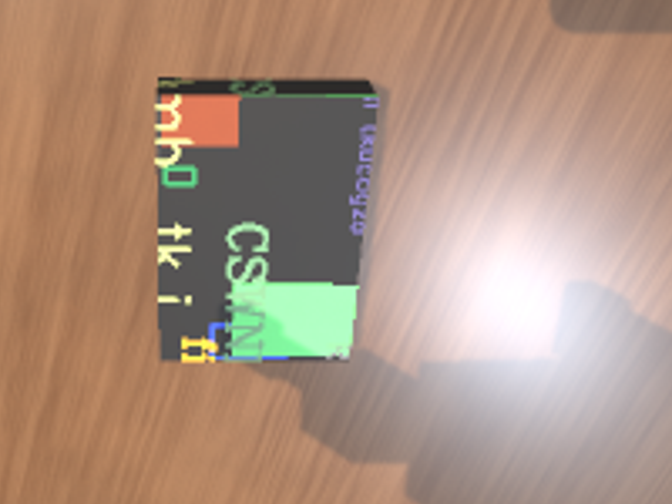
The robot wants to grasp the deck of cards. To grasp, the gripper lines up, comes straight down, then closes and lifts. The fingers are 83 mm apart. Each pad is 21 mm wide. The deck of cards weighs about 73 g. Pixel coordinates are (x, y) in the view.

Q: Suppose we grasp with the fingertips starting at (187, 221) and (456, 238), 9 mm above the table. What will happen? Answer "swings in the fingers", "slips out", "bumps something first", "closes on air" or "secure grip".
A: bumps something first
